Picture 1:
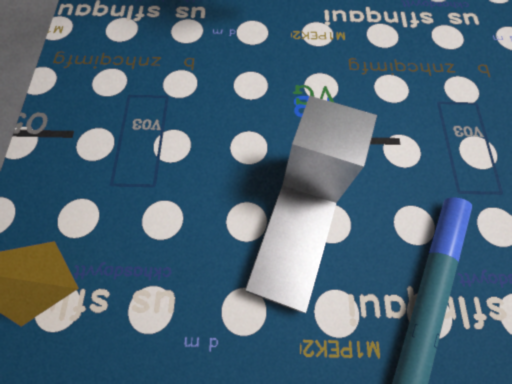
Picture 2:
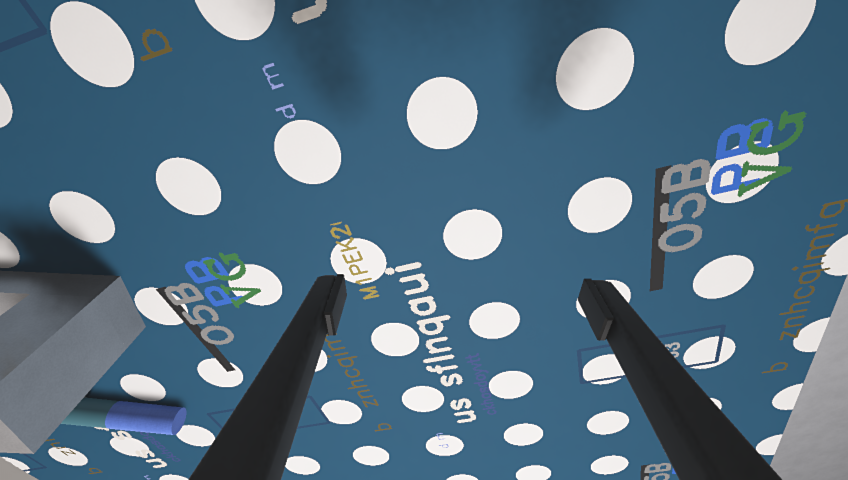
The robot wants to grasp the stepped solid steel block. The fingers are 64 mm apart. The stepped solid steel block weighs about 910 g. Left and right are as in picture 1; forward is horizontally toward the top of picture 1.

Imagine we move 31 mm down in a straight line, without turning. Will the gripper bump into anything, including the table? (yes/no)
no
